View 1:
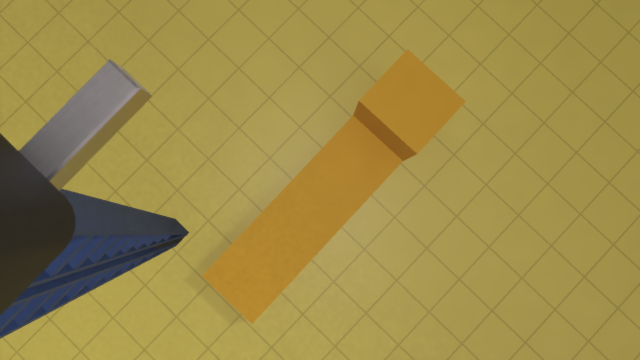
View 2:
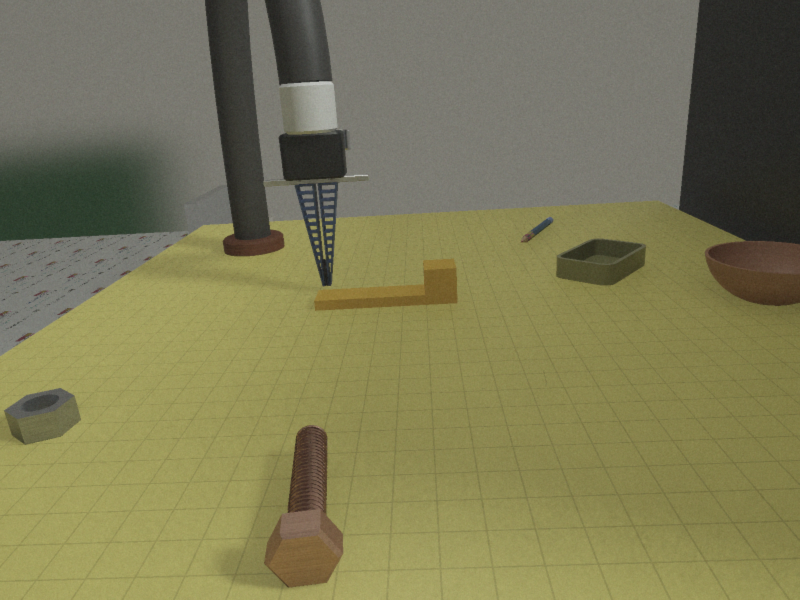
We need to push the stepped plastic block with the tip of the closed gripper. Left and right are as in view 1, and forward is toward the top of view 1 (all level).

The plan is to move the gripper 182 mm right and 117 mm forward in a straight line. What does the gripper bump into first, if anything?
The stepped plastic block
